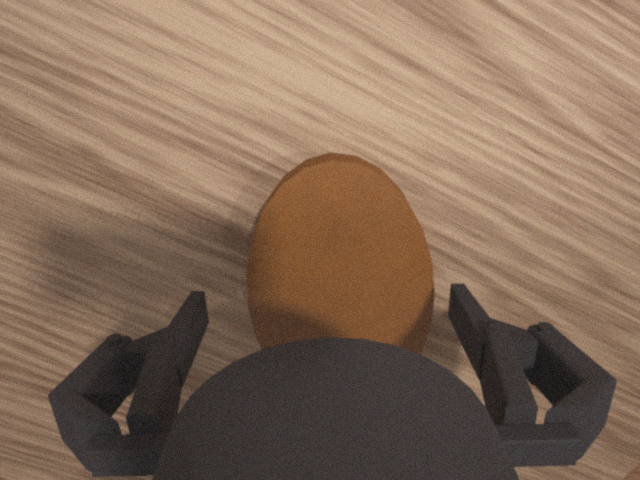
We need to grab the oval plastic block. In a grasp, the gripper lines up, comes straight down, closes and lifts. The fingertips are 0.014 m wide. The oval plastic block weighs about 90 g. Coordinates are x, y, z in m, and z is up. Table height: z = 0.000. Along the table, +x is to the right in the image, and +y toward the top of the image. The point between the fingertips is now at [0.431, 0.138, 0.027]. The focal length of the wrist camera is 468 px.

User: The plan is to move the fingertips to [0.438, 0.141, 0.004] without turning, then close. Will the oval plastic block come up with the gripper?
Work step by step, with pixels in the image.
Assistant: Open fingertips: [234, 273] and [452, 267]
Their height above the table: 0.004 m
Way in: clear.
The fingers overlap it by 0.010 m from their tips.
Width at the pads: 0.077 m
Once gripped, the pads press on it about 5° from head-on.
Weight: about 90 g
Center of mass: [340, 292], 0.009 m horizontally from the middle of where it's gripped
The pads can hold that.
Answer: Yes.

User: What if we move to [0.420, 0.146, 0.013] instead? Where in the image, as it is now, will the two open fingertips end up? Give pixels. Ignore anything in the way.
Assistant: [184, 271] and [414, 264]

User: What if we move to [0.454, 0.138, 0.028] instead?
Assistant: [265, 308] and [509, 301]

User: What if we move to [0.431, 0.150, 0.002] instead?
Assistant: [216, 252] and [437, 245]

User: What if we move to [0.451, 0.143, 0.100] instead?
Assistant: [220, 444] and [612, 435]
